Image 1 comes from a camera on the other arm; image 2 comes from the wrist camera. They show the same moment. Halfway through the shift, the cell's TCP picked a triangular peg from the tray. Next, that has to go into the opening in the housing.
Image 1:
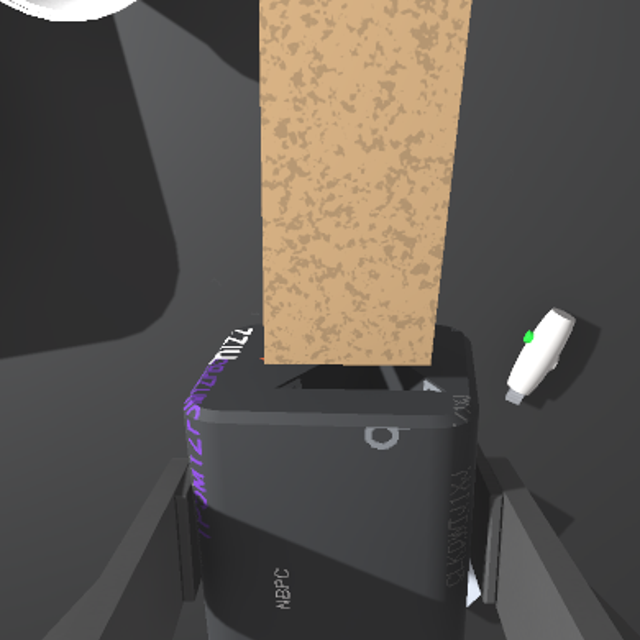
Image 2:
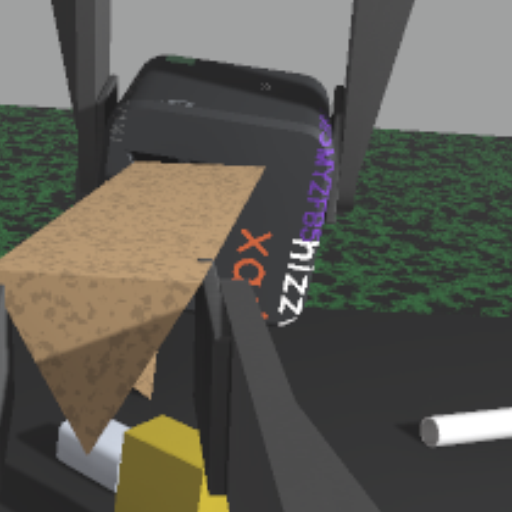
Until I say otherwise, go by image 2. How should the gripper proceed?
Swing the triangular peg's tail end 5 degrees right and 7 degrees away from the camera, pivoting on its tip. Twist it 8 degrees clockwise, as seen from its tail end. Move the triangular peg 3 mm left and 2 mm away from the camera. Then push it straight in.
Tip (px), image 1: (345, 342)
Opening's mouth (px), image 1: (362, 371)
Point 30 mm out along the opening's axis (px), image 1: (361, 207)
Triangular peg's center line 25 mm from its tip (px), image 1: (351, 207)
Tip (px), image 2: (198, 201)
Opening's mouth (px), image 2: (186, 197)
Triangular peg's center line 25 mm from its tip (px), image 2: (183, 220)
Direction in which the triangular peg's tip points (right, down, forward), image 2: [0.26, -0.20, 0.95]
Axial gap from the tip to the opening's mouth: 6 mm
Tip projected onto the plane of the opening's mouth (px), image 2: (200, 193)
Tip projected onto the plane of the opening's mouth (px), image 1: (345, 373)

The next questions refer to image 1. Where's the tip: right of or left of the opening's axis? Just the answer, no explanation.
Left

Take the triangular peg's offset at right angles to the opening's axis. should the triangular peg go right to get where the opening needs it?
yes
